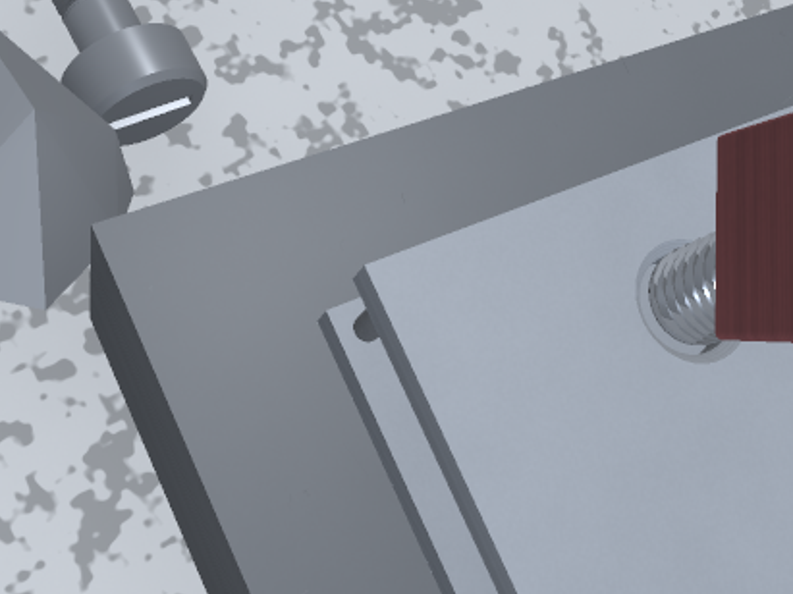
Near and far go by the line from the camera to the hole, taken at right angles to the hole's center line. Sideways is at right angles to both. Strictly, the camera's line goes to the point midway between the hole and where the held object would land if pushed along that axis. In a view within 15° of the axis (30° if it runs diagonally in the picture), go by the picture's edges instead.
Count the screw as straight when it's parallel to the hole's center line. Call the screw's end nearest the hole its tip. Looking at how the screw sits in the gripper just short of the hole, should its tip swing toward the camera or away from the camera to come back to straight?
Its tip should swing 5° toward the camera.
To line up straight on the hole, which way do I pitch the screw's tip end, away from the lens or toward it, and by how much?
Toward the lens, 5°
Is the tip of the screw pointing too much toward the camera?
No
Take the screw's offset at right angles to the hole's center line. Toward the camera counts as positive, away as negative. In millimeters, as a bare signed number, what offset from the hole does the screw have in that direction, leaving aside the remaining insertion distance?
6.5
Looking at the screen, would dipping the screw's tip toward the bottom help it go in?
Yes
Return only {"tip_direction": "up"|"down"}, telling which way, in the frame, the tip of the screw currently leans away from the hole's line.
{"tip_direction": "up"}
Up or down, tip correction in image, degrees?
Down 5°
